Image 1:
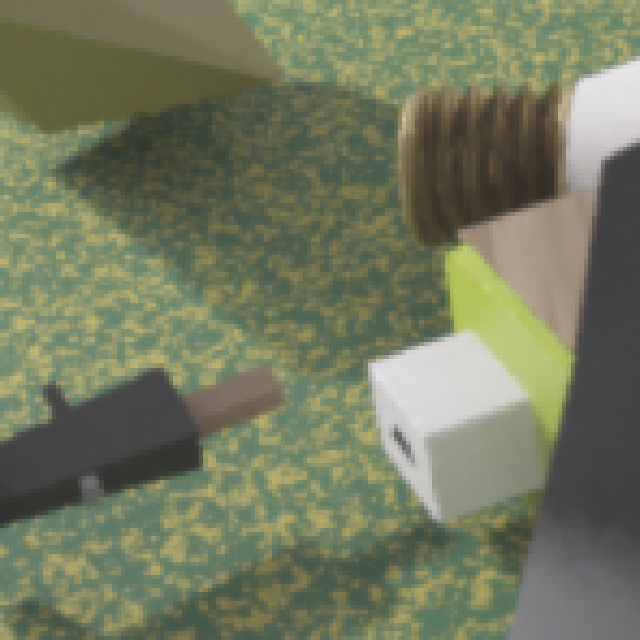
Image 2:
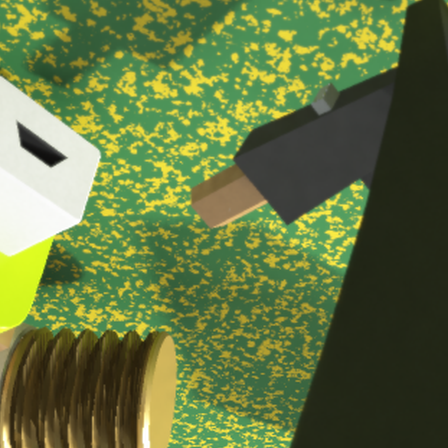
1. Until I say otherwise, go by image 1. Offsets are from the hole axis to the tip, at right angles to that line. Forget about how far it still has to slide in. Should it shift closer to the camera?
Yes

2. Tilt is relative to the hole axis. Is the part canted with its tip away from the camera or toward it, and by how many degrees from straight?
Tip away from the camera, 3°

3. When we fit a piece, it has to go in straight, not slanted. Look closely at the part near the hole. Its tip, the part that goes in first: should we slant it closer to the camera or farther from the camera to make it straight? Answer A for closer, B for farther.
A

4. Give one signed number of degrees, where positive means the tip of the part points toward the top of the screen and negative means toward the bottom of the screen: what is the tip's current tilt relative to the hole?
2

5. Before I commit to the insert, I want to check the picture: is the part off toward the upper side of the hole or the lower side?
It's off toward the upper side in the picture.
